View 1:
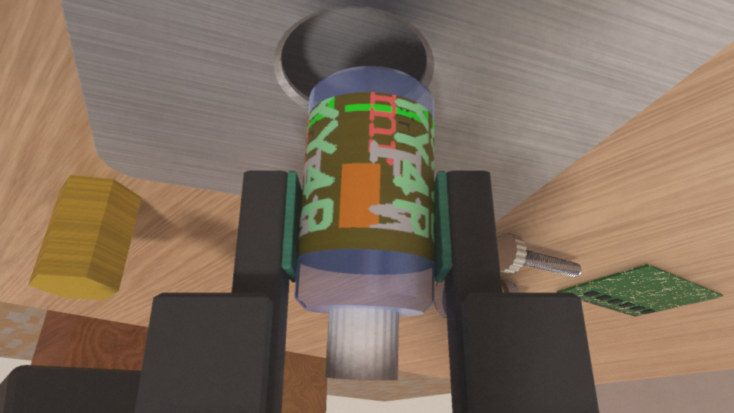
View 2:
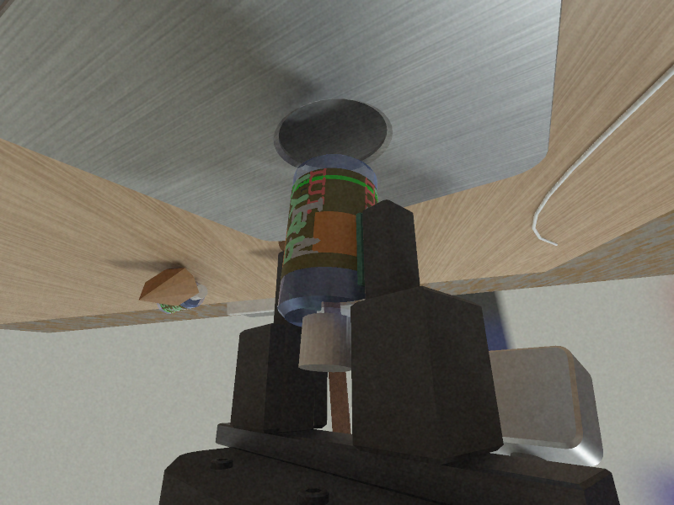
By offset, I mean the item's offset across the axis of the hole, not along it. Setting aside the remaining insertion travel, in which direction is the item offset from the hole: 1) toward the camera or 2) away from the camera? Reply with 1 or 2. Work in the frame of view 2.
2

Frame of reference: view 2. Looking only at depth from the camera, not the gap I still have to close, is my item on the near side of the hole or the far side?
It's on the far side.

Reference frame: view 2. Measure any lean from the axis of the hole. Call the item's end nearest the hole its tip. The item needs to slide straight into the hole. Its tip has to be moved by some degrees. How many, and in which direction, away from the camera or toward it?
9 degrees, toward the camera.

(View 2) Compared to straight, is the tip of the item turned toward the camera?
No

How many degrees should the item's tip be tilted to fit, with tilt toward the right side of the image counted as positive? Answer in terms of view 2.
-6°

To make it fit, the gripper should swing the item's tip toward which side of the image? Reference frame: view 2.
Left

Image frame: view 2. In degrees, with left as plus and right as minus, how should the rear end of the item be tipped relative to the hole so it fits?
-6°
